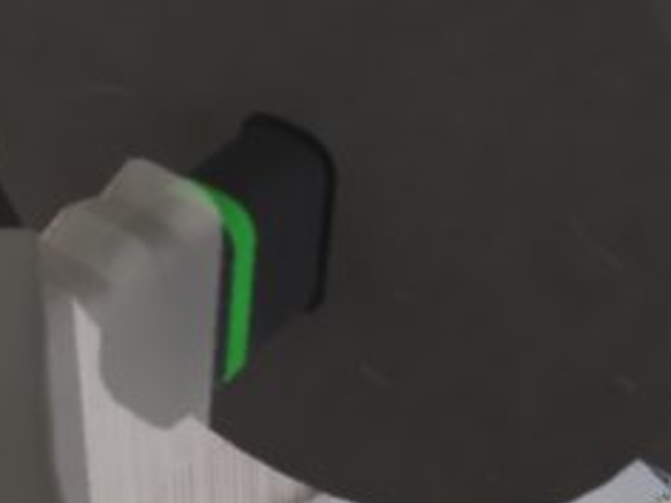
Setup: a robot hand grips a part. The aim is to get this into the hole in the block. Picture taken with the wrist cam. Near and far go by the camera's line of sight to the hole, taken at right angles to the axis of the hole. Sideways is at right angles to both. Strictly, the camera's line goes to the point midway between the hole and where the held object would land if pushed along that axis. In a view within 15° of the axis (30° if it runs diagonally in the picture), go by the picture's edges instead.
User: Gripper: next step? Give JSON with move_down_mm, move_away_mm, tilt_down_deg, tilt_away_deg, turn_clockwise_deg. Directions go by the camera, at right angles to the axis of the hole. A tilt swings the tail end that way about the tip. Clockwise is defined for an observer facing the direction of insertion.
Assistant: {"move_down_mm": 0.0, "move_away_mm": 0.0, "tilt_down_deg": 0, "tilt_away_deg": 0, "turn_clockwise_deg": 0}
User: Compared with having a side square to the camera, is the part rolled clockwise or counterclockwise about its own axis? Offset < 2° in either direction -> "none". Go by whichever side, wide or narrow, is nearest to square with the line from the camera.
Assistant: Counterclockwise
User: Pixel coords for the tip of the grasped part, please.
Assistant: (281, 214)
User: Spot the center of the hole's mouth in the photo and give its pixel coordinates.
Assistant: (282, 213)
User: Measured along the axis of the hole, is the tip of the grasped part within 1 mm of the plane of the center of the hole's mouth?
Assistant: Yes
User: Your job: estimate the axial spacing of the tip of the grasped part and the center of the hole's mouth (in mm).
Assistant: 0.2 mm
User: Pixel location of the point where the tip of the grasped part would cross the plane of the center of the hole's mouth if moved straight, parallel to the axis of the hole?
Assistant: (282, 213)
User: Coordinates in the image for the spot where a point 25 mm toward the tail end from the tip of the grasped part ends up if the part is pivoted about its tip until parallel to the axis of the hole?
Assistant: (91, 374)
